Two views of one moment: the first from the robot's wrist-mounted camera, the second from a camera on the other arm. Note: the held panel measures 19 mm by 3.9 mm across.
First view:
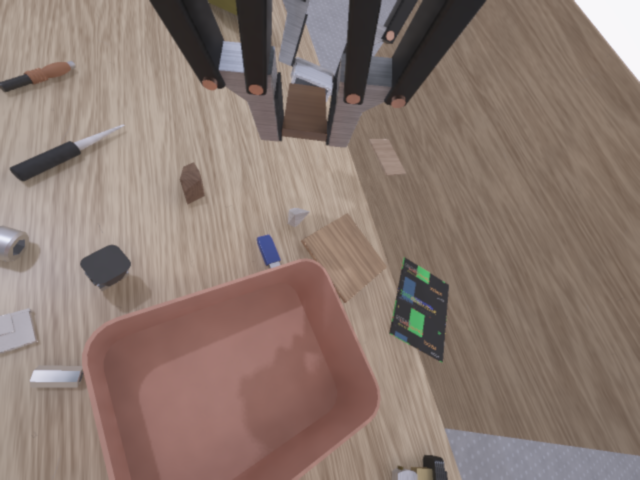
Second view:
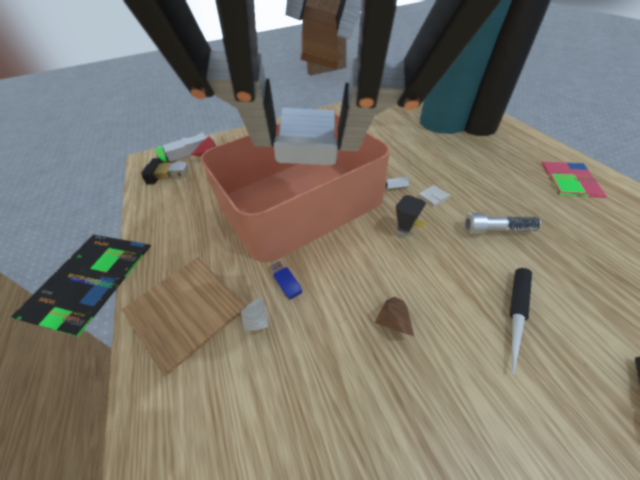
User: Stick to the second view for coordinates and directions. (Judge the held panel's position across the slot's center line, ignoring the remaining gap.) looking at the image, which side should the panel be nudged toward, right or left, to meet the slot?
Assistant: left
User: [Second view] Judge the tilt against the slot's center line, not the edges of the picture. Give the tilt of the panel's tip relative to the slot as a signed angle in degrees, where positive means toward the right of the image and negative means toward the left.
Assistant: +2°
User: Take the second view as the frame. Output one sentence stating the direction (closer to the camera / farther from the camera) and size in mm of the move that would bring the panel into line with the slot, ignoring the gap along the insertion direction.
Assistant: Move it 10.2 mm farther from the camera.
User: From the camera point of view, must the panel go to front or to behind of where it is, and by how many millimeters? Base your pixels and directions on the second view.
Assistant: To behind, 10.2 mm
